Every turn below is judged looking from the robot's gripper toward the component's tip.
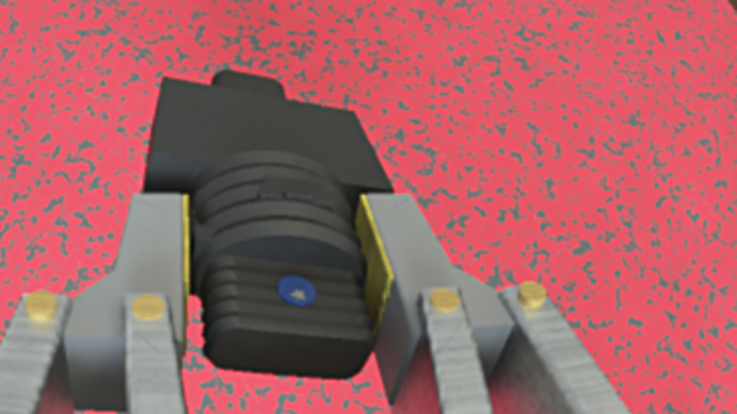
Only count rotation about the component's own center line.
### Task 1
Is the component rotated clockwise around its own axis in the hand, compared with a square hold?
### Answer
Yes
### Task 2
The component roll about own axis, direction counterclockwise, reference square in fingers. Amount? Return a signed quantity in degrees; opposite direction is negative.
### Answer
-11
